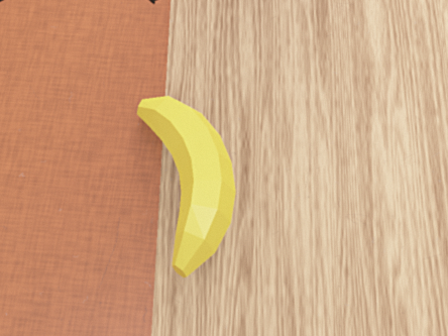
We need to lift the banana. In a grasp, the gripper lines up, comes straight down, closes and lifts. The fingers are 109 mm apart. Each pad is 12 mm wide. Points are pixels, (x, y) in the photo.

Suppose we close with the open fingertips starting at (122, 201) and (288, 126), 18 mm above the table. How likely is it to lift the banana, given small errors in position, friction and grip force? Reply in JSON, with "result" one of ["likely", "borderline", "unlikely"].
{"result": "borderline"}
